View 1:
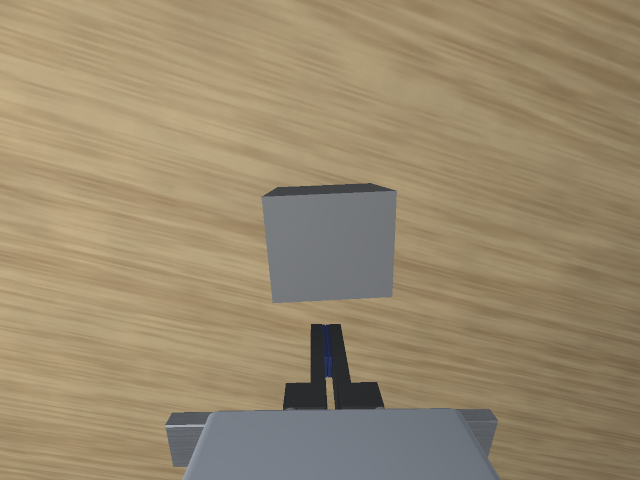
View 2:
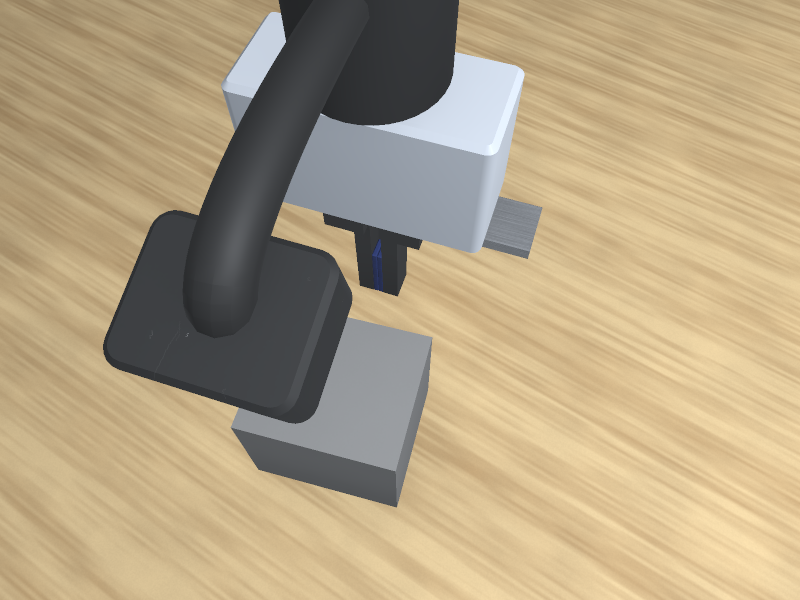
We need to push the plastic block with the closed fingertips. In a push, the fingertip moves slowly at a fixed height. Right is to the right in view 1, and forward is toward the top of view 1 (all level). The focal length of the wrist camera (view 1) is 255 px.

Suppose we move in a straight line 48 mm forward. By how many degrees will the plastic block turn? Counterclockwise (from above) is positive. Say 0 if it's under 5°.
0

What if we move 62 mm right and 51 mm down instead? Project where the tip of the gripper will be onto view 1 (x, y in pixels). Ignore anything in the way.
(395, 294)

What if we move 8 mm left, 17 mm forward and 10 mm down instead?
(312, 302)

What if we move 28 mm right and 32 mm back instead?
(365, 372)
